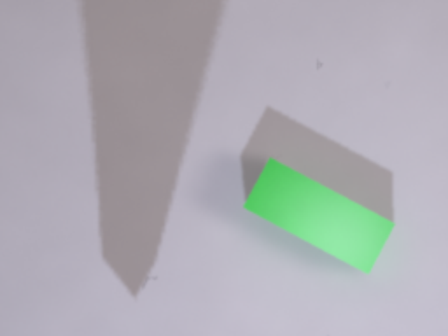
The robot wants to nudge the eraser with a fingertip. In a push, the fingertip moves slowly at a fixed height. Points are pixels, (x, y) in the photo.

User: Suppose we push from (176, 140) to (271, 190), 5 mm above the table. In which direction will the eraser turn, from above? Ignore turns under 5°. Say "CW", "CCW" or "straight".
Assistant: straight
